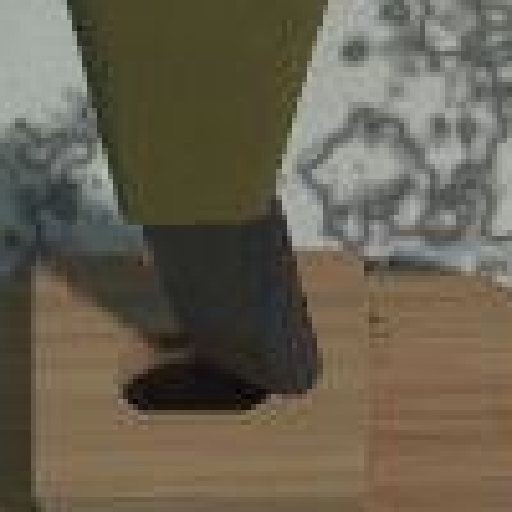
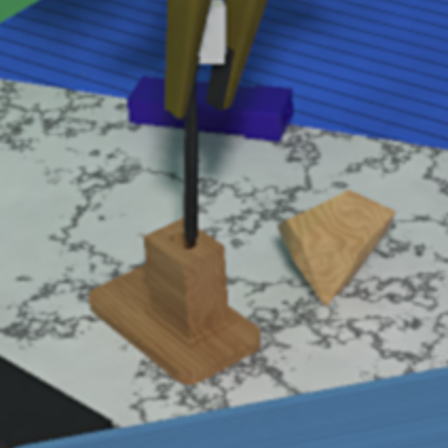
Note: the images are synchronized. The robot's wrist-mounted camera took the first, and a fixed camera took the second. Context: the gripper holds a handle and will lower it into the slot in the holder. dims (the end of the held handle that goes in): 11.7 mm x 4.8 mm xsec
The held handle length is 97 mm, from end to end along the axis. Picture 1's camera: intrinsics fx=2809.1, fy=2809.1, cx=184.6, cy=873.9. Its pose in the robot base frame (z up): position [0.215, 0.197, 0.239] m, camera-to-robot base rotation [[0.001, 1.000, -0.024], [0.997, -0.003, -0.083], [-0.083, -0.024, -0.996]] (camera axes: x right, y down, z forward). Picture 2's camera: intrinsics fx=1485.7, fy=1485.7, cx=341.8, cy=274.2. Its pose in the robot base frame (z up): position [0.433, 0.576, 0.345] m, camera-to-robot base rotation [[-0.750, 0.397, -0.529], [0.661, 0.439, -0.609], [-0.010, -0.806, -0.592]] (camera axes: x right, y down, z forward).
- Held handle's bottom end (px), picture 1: (258, 366)
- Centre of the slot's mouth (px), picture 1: (196, 372)
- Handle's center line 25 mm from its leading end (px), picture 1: (219, 247)
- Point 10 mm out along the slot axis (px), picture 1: (186, 346)
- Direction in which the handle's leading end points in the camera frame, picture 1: [0.13, 0.16, 0.98]
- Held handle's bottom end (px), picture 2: (190, 240)
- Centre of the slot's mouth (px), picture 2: (183, 240)
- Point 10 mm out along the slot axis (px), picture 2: (181, 219)
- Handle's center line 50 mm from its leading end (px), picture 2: (191, 120)
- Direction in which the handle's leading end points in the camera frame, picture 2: [-0.06, 0.87, 0.48]
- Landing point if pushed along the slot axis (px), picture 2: (191, 246)
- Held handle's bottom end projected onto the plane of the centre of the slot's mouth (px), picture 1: (260, 373)
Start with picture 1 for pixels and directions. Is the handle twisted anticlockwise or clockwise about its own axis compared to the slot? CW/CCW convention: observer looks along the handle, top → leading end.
Clockwise
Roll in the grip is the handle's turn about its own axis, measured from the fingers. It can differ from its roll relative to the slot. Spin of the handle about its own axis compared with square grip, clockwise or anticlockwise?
Clockwise
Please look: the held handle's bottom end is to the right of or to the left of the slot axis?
Right
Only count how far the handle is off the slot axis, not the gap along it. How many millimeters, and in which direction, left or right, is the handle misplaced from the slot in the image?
5.1 mm, right
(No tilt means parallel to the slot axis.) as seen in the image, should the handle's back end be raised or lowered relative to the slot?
it should be lowered.
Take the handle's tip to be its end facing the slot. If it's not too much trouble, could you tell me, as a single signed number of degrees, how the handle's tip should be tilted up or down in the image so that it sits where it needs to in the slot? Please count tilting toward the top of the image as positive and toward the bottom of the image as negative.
+8°
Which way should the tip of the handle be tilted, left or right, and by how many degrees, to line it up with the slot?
Left, 3 degrees
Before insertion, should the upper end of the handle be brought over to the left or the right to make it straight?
right
